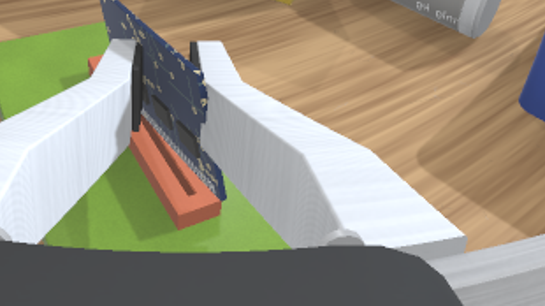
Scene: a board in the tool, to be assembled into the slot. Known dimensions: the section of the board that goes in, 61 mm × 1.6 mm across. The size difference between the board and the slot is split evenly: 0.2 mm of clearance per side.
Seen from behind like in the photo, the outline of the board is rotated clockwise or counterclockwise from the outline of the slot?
counterclockwise

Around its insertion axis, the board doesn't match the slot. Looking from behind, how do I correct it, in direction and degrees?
Clockwise by 2°

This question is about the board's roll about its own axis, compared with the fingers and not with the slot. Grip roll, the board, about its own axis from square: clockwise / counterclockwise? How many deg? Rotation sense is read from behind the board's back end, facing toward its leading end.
counterclockwise, 26°

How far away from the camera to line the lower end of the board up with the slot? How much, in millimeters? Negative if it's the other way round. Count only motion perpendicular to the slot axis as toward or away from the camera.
15

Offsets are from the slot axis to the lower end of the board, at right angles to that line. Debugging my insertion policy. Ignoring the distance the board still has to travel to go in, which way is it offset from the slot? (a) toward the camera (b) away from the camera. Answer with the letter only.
a

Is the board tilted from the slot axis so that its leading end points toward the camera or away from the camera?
toward

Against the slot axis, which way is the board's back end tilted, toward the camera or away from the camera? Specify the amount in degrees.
away, 8°

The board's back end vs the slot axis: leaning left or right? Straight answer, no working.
left

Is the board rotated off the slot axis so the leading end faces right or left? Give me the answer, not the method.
right
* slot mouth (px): [145, 121]
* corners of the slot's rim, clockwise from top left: [107, 64], [113, 63], [194, 191], [187, 193]
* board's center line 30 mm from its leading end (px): [145, 45]
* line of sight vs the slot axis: 45°
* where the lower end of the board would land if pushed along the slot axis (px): [166, 158]
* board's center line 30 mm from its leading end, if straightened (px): [168, 53]
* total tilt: 14°
